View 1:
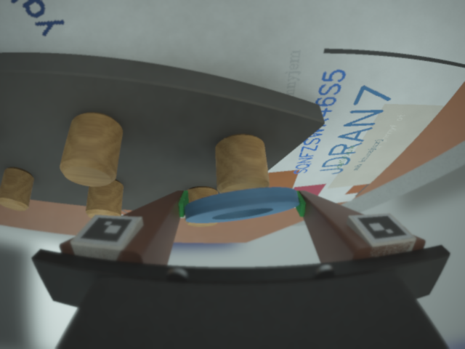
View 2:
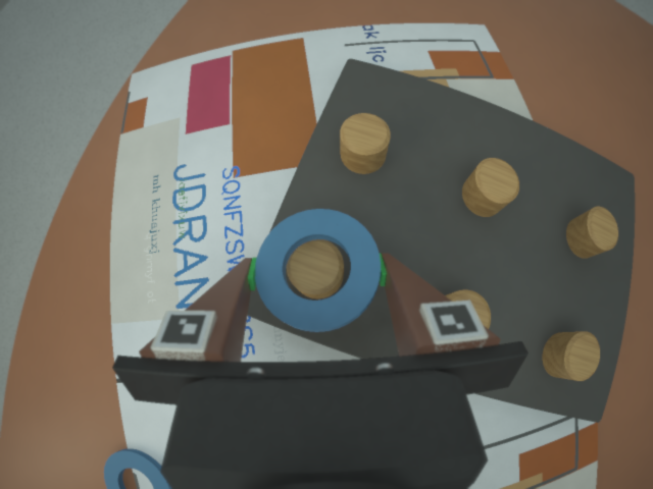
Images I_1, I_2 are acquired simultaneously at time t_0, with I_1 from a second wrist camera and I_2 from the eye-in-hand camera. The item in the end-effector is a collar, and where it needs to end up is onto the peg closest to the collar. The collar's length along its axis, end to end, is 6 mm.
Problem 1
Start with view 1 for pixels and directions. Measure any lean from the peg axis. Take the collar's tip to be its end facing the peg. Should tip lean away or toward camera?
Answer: away
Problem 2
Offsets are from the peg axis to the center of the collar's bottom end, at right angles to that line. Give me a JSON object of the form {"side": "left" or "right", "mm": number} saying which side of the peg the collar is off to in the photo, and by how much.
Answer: {"side": "left", "mm": 2}
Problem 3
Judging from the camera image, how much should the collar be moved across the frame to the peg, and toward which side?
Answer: 2 mm toward the right
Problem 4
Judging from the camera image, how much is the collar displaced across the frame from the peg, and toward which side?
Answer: 2 mm toward the left
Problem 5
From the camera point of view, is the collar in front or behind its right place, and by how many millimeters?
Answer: In front, 4 mm
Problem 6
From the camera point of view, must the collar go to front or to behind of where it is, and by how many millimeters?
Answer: To behind, 4 mm
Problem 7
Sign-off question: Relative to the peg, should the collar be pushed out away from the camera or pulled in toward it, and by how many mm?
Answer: Out away from the camera, 4 mm
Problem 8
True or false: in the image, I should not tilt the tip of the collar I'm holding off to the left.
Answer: True
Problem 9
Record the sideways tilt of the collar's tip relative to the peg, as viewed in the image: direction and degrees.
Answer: Left, 4°
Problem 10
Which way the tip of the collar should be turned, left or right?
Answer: It should be turned to the right.
